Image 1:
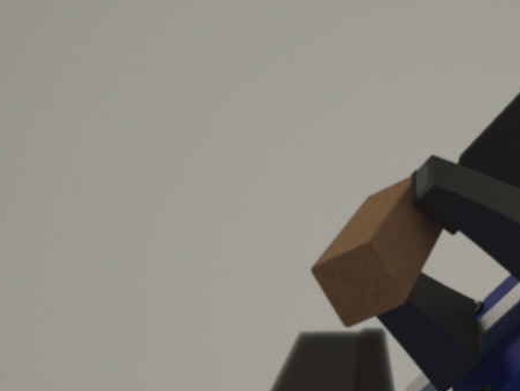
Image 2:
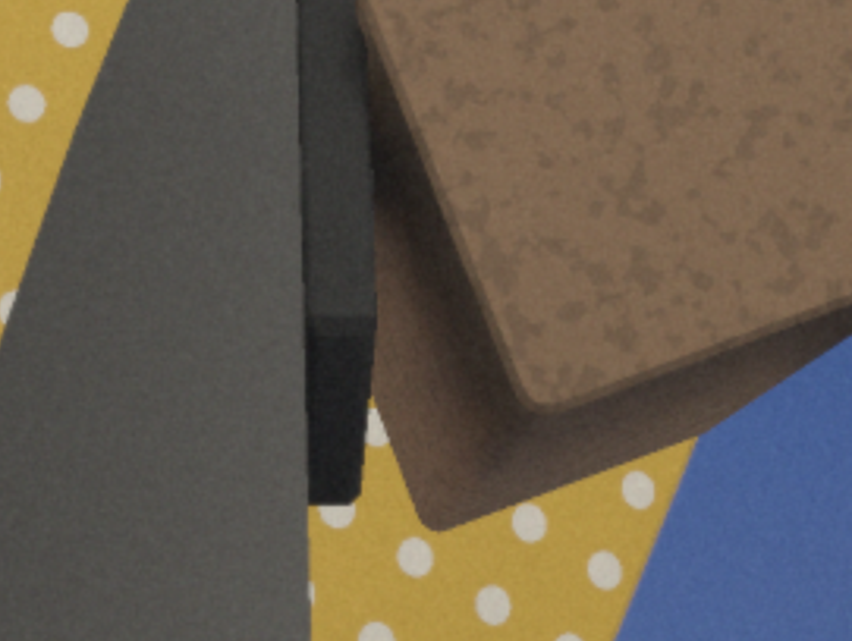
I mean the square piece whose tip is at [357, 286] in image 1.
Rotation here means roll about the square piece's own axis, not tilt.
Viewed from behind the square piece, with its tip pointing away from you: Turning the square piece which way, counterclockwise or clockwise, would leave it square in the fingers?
clockwise

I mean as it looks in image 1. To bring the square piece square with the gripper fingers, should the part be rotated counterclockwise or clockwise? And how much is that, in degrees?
20 degrees counterclockwise

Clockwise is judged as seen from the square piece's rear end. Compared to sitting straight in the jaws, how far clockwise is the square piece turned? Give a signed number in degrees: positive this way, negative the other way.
-20

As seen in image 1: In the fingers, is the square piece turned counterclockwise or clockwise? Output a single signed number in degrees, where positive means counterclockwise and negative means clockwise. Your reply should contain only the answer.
-20
